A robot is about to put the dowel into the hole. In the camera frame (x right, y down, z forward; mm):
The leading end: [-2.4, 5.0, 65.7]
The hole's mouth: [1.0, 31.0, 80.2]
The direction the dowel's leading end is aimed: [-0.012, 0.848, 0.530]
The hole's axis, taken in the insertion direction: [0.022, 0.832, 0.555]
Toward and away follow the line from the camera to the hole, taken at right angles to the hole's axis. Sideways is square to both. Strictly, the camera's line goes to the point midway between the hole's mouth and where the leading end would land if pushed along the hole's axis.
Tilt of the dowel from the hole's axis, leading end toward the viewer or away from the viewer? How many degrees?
Toward, 2°
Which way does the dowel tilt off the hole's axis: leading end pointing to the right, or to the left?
Left
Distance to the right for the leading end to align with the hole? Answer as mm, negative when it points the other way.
+2.6
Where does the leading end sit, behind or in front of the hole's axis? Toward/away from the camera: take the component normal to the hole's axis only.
Behind
